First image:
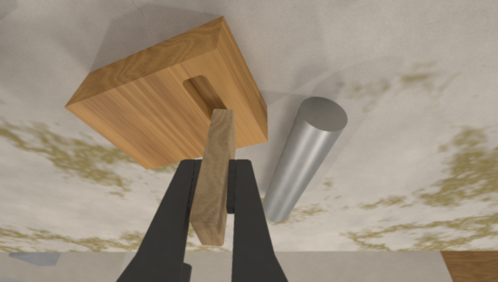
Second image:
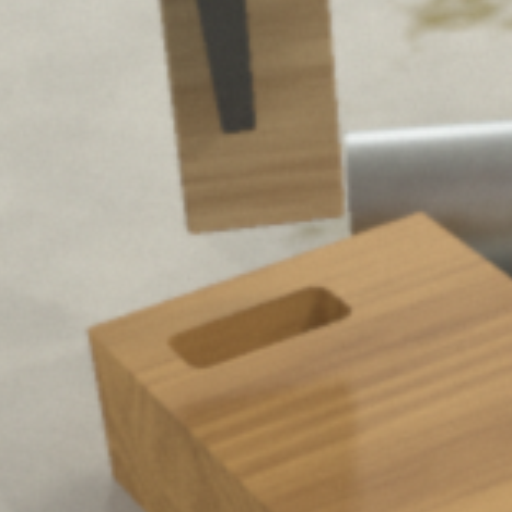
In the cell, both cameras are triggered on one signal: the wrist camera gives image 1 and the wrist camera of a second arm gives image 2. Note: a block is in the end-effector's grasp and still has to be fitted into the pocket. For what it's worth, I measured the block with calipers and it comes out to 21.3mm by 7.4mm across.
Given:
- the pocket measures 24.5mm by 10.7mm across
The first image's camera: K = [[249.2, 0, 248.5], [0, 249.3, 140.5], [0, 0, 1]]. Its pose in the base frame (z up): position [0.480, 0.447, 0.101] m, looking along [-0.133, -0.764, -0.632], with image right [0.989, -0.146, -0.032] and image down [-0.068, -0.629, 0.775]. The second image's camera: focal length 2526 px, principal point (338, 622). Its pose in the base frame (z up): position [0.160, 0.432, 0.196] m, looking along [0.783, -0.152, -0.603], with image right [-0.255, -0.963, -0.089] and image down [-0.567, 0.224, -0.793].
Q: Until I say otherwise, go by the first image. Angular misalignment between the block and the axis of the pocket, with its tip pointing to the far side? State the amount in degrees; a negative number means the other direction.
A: -1
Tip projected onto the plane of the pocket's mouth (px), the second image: (274, 293)
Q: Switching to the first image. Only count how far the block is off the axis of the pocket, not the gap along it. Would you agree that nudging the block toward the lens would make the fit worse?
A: No
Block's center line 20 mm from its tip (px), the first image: (218, 172)
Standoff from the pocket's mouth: 12 mm
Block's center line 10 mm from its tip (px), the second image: (258, 148)
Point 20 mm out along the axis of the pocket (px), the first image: (200, 138)
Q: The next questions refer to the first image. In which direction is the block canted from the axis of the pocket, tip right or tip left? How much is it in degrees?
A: 2° right
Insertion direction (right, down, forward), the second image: [0.09, 0.79, 0.60]
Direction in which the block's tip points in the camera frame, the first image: [0.07, -0.78, 0.62]
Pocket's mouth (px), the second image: (260, 326)
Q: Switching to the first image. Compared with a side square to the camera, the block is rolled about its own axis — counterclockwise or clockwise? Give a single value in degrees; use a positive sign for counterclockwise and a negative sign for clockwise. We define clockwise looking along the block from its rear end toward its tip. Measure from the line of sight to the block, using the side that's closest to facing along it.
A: 10
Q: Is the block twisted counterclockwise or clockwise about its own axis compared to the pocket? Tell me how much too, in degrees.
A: 23° clockwise
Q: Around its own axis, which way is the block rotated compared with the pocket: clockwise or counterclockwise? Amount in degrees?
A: 23° clockwise
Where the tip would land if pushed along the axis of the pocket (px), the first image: (228, 106)
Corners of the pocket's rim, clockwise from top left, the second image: (161, 338), (320, 282), (358, 314), (196, 372)
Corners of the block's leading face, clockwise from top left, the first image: (215, 108), (232, 109), (234, 144), (220, 143)
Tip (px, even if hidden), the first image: (225, 127)
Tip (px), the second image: (264, 214)
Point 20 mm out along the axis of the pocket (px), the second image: (243, 193)
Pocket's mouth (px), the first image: (207, 100)
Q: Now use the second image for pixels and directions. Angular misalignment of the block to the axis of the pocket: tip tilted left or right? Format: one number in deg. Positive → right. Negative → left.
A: -1
